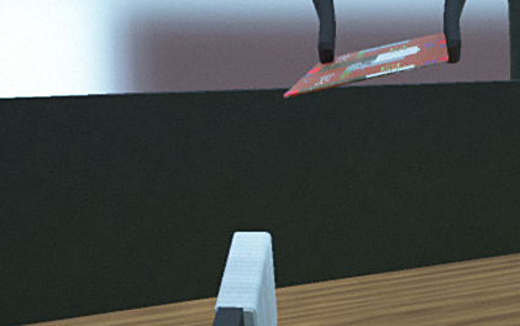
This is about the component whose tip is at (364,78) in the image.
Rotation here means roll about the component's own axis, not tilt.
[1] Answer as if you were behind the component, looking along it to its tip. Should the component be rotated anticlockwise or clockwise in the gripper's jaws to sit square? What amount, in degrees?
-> 12° anticlockwise
